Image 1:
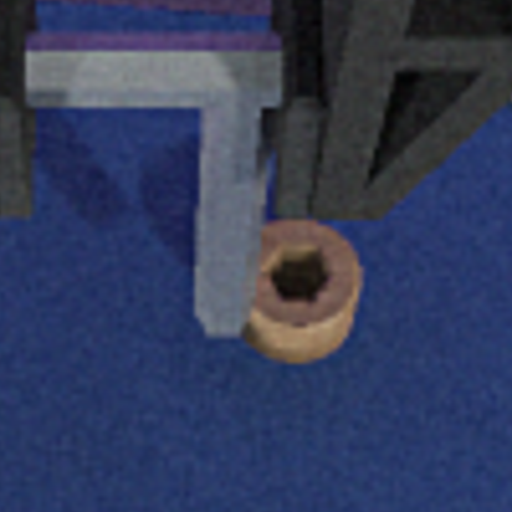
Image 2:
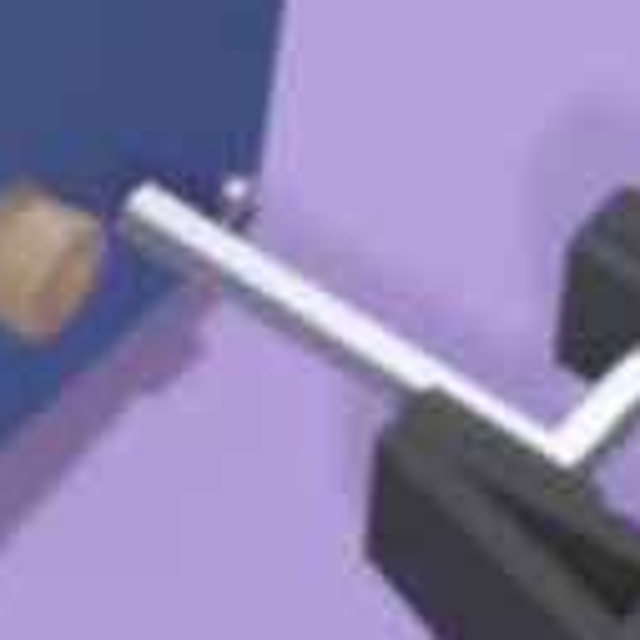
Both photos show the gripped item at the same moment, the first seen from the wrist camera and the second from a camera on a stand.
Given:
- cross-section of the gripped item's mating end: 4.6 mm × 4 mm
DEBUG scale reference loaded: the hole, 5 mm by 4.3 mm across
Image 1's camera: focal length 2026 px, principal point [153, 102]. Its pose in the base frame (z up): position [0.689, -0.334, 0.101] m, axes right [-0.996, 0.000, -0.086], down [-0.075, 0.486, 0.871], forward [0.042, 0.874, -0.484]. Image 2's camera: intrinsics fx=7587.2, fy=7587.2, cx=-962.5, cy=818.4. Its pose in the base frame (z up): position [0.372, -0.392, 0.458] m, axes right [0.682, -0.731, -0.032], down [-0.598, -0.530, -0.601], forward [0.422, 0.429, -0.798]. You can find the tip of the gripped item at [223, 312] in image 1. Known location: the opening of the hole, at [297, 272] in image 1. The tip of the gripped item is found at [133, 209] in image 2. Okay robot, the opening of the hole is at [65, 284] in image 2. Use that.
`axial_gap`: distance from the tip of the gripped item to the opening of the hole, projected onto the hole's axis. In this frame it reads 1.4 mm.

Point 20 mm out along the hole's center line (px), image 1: [315, 156]
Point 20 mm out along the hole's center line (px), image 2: [283, 422]
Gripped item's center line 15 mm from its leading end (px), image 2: [298, 312]
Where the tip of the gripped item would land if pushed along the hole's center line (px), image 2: [118, 199]
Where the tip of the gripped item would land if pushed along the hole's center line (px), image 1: [223, 319]
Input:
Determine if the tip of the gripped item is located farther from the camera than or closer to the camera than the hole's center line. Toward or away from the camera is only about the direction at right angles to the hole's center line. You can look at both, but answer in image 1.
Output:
Closer
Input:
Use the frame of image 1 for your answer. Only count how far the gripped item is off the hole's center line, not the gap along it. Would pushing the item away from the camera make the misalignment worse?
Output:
No
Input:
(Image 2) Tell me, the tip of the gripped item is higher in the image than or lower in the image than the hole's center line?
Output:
Higher
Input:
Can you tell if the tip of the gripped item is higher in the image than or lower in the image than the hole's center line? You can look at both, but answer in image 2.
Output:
Higher
